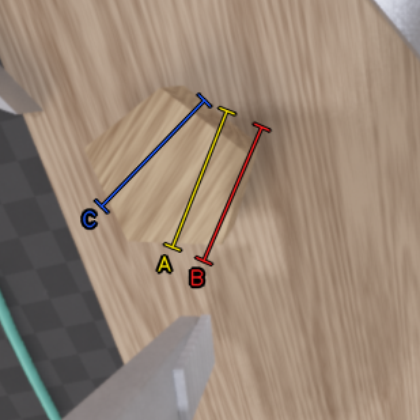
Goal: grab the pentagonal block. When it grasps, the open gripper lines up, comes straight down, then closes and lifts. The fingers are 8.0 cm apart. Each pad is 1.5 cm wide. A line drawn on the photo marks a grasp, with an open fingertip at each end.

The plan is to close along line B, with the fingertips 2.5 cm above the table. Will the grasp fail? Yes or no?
No
